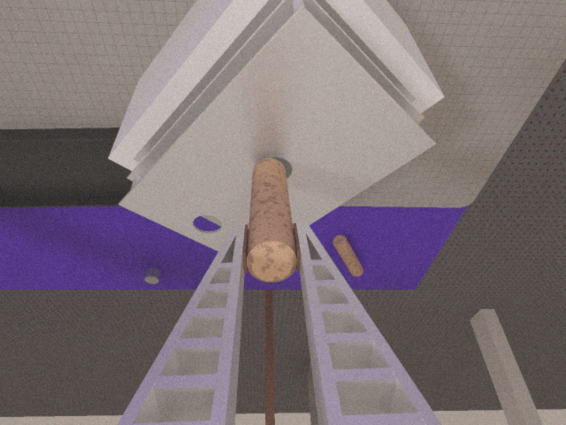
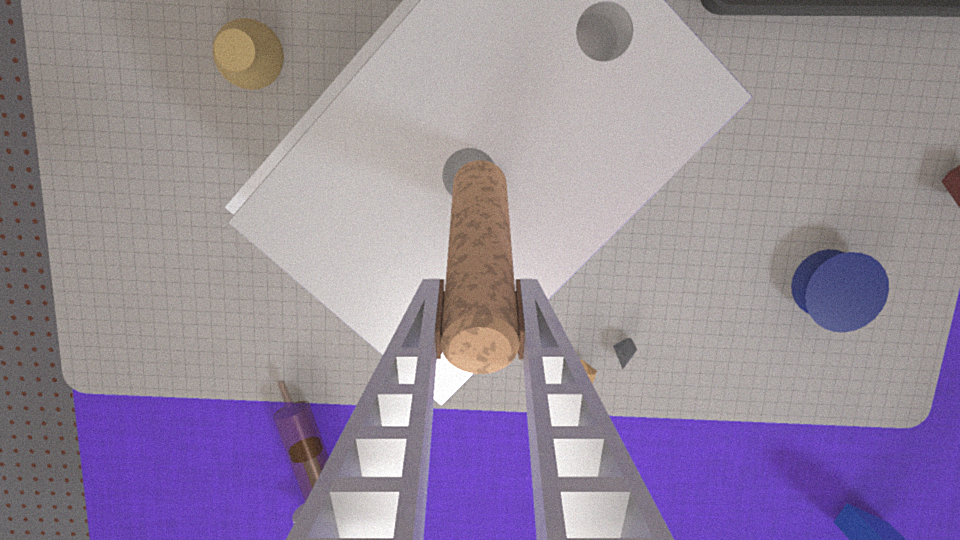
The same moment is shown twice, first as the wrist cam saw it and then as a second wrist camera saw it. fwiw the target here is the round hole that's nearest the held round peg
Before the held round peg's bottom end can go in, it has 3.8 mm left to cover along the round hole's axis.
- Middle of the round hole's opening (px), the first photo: (275, 170)
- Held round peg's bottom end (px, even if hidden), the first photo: (269, 172)
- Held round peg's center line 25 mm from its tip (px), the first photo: (269, 191)
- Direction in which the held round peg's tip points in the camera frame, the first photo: [-0.03, -0.48, 0.88]
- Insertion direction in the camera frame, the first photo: [-0.02, -0.76, 0.65]
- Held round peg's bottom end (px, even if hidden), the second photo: (480, 182)
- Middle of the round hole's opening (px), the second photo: (469, 175)
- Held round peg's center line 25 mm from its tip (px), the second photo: (480, 217)
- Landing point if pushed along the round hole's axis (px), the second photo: (479, 181)
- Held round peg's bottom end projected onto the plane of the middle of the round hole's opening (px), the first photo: (269, 167)
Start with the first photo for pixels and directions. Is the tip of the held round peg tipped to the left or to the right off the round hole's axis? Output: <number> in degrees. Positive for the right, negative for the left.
-0.6
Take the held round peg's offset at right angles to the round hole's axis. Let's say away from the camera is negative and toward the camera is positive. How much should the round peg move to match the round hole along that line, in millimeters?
-2.0 mm
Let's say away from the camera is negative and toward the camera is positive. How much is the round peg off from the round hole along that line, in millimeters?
+2.0 mm
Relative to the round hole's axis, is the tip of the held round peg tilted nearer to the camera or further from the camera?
Further
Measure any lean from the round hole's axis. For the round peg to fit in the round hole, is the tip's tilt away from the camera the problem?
Yes
